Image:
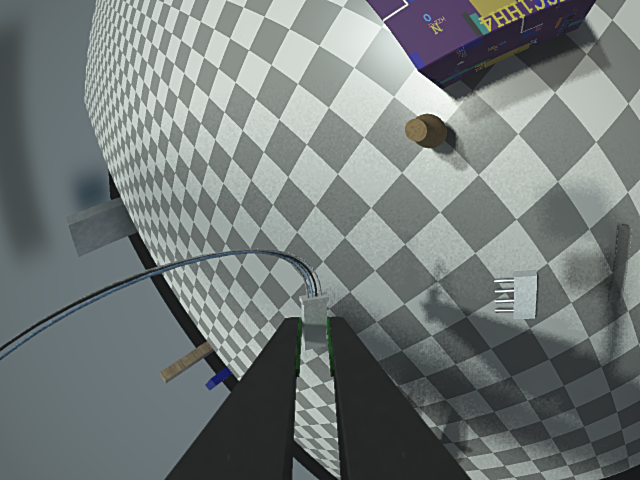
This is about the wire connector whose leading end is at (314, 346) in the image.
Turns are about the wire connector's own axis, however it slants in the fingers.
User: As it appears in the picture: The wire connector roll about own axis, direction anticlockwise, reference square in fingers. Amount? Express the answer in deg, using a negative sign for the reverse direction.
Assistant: 17.9

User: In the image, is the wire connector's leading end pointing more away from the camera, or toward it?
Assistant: Away
